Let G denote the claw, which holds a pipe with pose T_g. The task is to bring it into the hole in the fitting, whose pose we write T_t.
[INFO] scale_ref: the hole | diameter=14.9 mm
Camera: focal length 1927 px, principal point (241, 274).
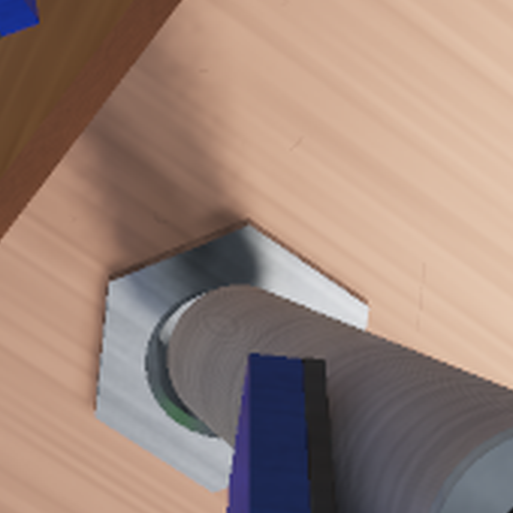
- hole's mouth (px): (230, 363)
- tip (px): (238, 356)
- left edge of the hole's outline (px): (155, 370)
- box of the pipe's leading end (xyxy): [167, 285, 308, 427]
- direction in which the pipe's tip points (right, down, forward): [-0.17, -0.07, 0.98]
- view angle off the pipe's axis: 11.7°
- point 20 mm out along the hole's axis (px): (239, 460)
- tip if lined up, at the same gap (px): (234, 408)
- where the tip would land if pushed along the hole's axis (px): (234, 313)
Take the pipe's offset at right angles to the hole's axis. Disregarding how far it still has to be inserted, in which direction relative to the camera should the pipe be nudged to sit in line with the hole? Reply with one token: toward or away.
away
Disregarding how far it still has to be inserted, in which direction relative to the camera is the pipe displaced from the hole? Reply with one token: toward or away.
toward
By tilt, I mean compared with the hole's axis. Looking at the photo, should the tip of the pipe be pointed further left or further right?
It should be pointed further right.
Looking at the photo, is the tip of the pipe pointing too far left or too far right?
It's pointing too far left.
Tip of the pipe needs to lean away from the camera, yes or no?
No
